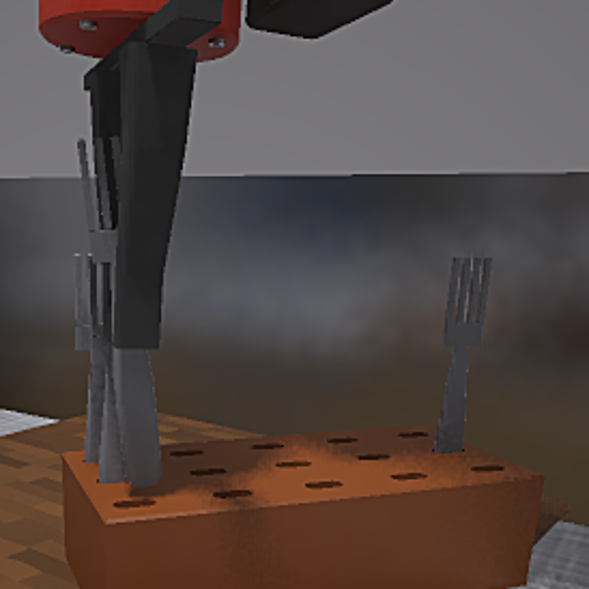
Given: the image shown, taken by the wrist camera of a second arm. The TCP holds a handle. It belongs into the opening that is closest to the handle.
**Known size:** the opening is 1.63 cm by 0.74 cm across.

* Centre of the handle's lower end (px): (145,484)
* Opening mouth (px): (134,503)
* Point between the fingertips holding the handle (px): (130,344)
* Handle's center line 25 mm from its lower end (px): (138,423)
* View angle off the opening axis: 70°
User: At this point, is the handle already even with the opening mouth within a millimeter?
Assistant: No
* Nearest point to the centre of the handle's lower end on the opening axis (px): (134,491)
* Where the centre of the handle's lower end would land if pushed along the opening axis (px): (145,497)
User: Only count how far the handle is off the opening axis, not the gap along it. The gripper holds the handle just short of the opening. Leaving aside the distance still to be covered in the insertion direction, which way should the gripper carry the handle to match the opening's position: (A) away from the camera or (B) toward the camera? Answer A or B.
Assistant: B
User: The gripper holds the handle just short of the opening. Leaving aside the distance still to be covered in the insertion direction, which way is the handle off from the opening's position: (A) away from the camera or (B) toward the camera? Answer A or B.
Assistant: A
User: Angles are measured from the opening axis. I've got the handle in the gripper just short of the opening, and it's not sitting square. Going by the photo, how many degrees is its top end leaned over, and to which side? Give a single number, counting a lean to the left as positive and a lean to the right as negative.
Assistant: 6°
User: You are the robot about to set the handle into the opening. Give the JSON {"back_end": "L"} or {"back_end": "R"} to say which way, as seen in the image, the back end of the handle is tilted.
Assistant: {"back_end": "L"}
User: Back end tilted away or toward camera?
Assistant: toward
